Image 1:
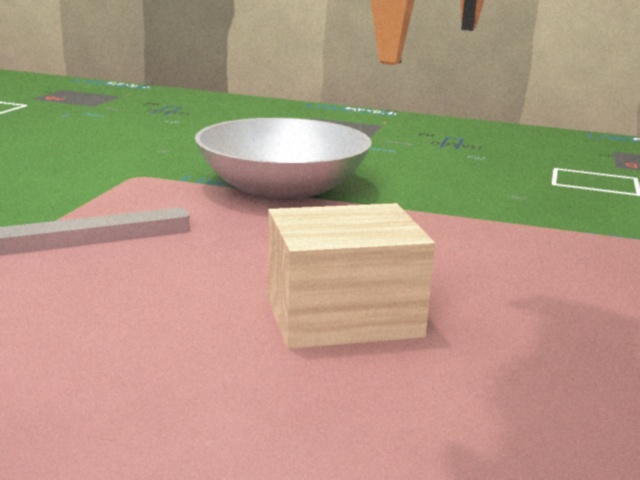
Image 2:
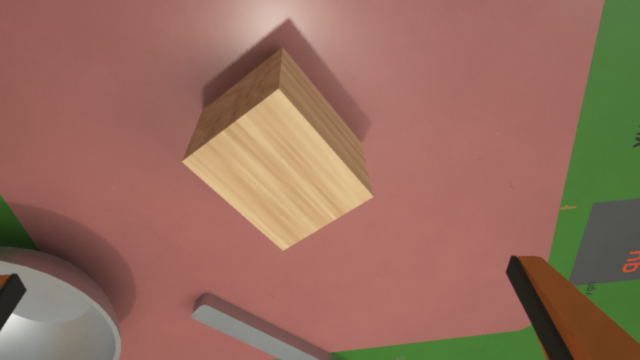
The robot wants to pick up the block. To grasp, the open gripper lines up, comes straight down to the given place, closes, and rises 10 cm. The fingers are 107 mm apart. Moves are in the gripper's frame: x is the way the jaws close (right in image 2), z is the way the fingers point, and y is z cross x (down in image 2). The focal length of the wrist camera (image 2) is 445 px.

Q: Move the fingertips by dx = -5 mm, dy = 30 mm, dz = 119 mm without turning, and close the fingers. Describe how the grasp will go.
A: It's held firmly, and lifts cleanly.
